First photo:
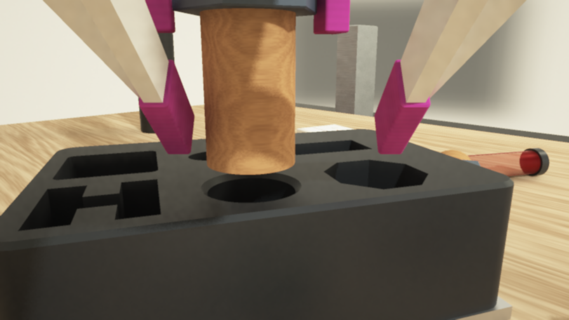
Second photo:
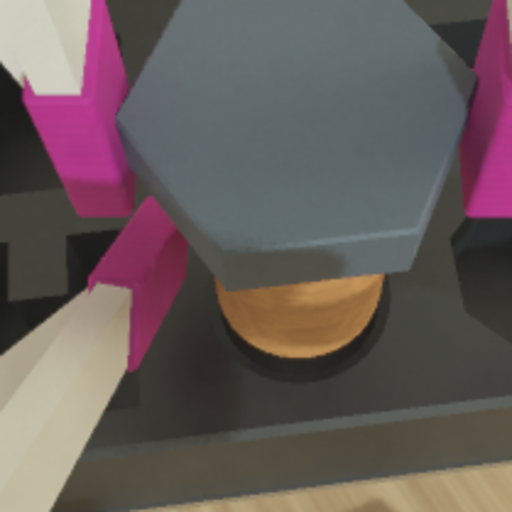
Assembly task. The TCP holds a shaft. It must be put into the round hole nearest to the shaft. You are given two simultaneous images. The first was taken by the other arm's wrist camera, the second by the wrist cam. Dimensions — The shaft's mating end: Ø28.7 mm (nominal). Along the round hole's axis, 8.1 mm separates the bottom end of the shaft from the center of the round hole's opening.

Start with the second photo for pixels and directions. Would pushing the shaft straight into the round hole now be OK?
Yes. It's lined up and straight, so push it straight in.
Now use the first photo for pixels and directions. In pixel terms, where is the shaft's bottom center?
(251, 162)
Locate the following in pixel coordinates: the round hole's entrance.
(251, 185)
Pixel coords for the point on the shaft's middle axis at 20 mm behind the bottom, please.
(249, 101)
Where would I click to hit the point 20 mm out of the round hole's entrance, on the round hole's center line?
(250, 126)
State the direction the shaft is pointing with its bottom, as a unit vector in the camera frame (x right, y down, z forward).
[0.00, 0.97, 0.25]
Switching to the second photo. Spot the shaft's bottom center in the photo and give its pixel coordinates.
(298, 278)
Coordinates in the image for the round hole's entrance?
(298, 293)
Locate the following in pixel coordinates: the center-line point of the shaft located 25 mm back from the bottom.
(298, 216)
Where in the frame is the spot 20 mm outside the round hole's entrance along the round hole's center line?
(298, 249)
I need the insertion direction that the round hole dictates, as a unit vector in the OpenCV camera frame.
[0.00, 0.42, 0.91]
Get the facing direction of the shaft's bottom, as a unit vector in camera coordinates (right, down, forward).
[0.00, 0.42, 0.91]
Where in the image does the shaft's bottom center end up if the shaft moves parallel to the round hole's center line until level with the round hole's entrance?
(298, 295)
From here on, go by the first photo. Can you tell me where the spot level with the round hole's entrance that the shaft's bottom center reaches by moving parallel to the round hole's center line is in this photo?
(251, 185)
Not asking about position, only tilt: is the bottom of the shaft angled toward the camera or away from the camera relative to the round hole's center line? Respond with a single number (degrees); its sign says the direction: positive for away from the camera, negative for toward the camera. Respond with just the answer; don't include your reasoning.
0
